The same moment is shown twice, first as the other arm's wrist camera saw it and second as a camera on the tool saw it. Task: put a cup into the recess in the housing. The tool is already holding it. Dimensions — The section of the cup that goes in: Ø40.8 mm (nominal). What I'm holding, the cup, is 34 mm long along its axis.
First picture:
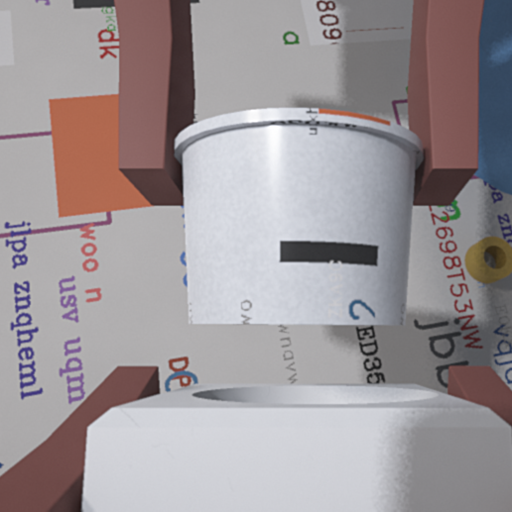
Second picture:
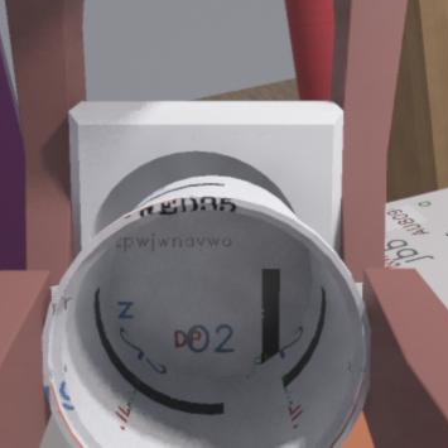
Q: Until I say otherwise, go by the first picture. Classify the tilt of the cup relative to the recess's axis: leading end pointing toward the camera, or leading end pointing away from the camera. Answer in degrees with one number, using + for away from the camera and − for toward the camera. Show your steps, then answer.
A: If it were straight, the cup would be seen about 93° from end-on
It's seen about 90° from end-on
Its back end leans 93 - 90 = 3° toward the camera, so its leading end points away from the camera
Final answer: 3
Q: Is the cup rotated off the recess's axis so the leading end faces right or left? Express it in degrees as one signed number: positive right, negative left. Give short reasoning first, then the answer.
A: Leading end at [297, 324]
30 mm back along its center line: [299, 173]
If it were straight, that would be at [298, 174]
The difference has a component of 1.1 px right
At about 4.98 px/mm, that's 1.1 / 4.98 = 0.2 mm
Its back end leans asin(0.2 / 30) = 0° that way
Final answer: 0
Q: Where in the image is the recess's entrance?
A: [315, 392]
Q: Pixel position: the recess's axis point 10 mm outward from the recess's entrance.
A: [315, 339]
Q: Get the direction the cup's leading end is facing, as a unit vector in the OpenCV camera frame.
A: [-0.01, 0.99, -0.14]
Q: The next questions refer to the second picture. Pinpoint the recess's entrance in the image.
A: [196, 256]
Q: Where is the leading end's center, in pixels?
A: [211, 279]
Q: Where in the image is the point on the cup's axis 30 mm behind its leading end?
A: [208, 347]
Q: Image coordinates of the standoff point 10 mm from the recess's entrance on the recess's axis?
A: [194, 274]
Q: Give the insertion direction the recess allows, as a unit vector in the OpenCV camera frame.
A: [-0.03, -0.15, 0.99]
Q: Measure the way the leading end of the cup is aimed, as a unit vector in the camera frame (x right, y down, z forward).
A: [-0.02, -0.11, 0.99]
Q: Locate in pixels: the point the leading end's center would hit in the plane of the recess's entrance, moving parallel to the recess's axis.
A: [212, 256]
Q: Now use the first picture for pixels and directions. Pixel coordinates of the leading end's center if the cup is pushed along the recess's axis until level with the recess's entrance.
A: [297, 393]
